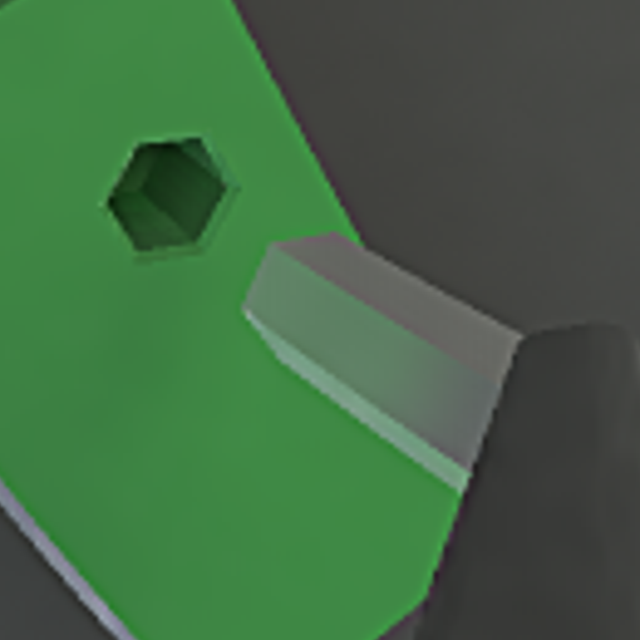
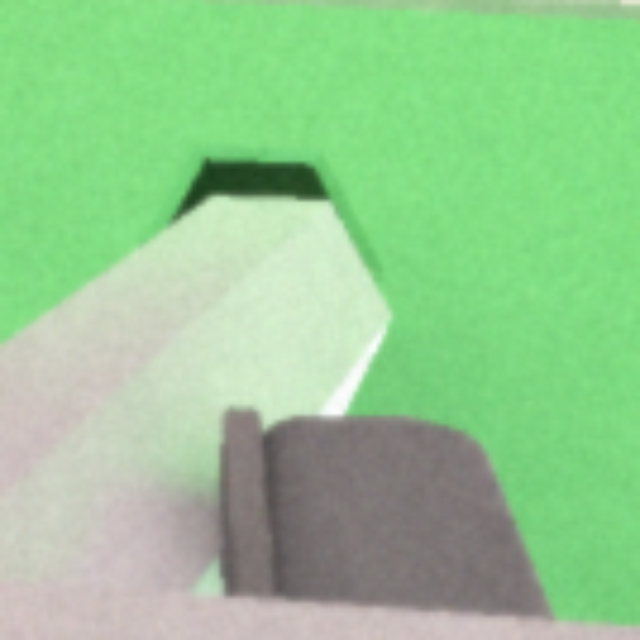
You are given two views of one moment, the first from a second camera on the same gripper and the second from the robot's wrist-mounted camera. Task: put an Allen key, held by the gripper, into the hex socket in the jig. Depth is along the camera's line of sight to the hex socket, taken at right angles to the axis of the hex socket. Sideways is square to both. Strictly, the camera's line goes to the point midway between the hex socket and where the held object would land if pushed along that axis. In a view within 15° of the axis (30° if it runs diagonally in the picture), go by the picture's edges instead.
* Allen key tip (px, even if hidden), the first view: (303, 293)
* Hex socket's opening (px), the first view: (172, 198)
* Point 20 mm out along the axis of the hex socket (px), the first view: (306, 312)
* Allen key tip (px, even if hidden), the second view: (275, 308)
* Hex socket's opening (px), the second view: (258, 265)
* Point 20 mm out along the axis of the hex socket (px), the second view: (257, 350)
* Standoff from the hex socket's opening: 17.4 mm
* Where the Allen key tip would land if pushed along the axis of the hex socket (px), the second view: (273, 240)
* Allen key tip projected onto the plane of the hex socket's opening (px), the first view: (187, 196)

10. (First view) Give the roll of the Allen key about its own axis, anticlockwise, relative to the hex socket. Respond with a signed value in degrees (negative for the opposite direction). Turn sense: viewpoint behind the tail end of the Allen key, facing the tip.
2

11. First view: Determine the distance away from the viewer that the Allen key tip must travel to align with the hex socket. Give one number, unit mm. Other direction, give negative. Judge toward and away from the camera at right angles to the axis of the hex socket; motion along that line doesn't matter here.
-1.0

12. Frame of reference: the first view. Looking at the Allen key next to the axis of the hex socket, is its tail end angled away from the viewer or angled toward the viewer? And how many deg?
10 degrees toward

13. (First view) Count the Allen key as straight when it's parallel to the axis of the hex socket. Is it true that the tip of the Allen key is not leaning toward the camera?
Yes

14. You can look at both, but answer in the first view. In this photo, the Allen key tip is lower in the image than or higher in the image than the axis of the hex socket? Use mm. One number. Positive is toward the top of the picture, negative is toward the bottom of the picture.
0.9

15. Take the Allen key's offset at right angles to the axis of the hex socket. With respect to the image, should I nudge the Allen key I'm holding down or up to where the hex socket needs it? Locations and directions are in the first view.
down
